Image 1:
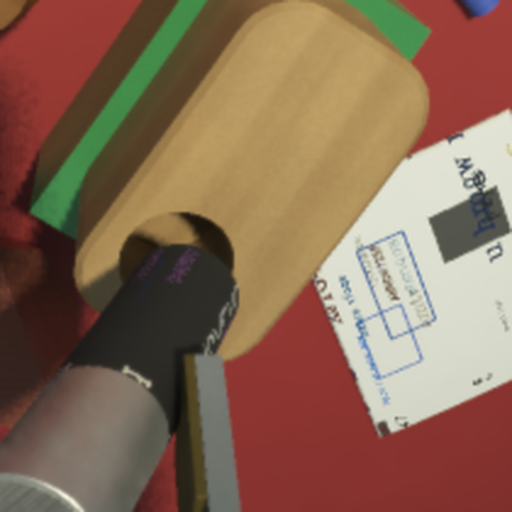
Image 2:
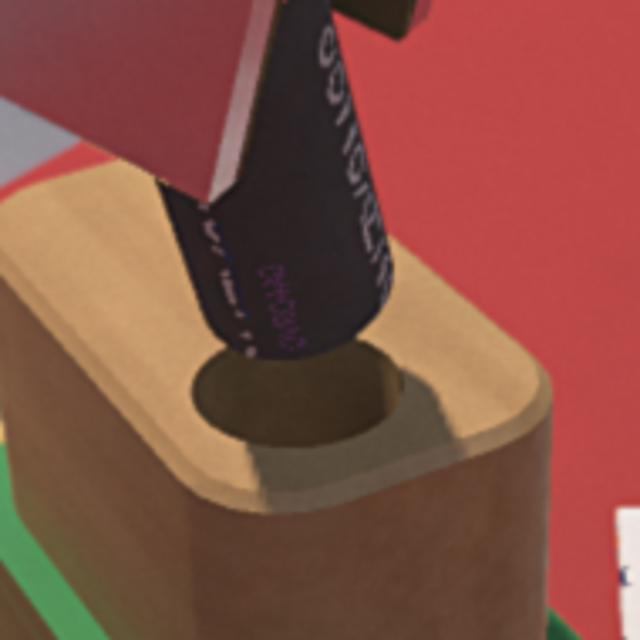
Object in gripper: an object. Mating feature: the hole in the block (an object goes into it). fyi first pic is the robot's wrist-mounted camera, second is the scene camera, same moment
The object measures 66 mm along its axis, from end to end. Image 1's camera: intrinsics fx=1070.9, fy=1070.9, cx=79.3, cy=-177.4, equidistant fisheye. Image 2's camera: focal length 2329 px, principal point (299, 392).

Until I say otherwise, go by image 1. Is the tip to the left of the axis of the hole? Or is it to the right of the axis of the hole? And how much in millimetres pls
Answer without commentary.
Right, 0.9 mm

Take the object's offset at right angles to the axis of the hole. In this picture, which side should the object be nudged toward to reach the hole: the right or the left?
It should be nudged toward the left.
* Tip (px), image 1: (185, 291)
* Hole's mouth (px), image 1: (176, 263)
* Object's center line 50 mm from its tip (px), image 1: (73, 465)
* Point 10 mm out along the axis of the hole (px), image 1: (179, 290)
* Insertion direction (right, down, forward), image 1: [0.03, -0.07, 1.00]
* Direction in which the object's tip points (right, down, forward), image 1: [0.36, -0.06, 0.93]
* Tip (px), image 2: (296, 286)
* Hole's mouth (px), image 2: (297, 386)
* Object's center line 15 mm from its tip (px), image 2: (263, 174)
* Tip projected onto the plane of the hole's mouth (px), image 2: (301, 381)
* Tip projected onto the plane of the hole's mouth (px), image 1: (181, 263)

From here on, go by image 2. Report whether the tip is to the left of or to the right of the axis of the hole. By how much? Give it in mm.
Right, 0.4 mm
